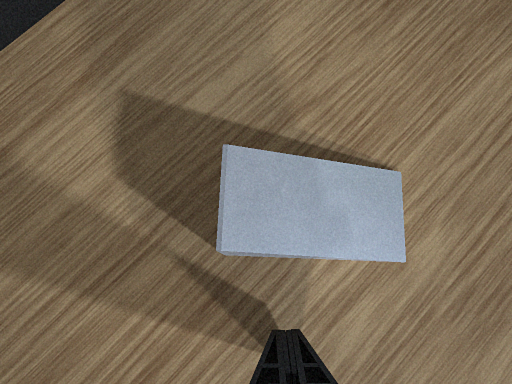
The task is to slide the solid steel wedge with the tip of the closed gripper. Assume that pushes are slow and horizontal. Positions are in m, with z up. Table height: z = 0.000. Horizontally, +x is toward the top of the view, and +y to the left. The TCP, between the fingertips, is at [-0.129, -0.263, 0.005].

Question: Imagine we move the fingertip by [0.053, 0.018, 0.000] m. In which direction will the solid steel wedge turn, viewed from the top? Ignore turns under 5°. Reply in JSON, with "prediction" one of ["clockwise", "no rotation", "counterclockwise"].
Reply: {"prediction": "clockwise"}
